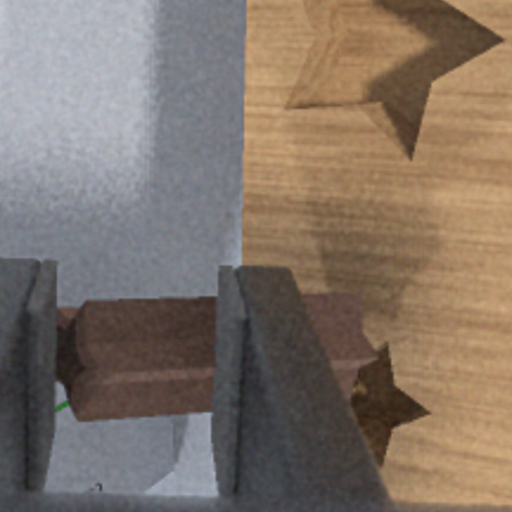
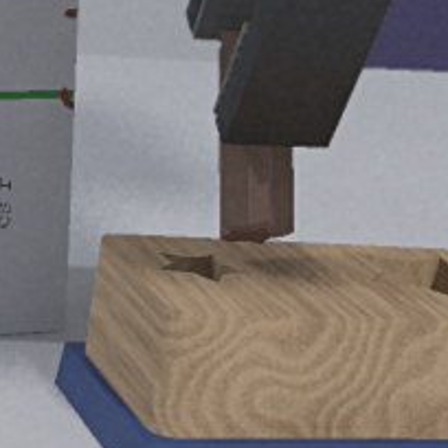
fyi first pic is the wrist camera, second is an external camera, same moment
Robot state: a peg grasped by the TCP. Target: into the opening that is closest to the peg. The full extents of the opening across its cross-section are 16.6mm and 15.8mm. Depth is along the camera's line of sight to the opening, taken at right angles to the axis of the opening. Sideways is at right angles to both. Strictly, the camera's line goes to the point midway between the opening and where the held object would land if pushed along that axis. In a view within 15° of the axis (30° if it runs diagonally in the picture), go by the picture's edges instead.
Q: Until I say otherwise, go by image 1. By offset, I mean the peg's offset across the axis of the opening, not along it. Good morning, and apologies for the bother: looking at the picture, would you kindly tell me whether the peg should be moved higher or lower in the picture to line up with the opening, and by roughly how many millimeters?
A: Lower, by 7 mm
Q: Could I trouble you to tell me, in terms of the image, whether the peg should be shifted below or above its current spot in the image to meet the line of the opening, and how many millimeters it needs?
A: Below, 7 mm
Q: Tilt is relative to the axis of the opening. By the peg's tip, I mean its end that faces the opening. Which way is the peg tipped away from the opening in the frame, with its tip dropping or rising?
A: dropping
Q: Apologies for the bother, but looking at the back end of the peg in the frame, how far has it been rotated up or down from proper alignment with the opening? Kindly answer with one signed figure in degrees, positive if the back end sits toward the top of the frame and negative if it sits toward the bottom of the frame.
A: +22°
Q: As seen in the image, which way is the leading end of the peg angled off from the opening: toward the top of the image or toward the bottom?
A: bottom
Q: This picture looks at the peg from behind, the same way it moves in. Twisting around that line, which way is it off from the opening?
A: Clockwise.
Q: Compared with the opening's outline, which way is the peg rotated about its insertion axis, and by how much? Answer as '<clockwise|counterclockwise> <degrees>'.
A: clockwise 3
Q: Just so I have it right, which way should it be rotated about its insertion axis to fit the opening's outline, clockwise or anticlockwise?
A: Anticlockwise
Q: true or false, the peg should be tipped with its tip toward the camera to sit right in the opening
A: false
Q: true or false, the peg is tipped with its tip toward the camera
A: true
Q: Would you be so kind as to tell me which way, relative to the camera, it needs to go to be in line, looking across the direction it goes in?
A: Away from the camera
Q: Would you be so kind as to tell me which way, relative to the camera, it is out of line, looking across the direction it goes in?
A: Toward the camera
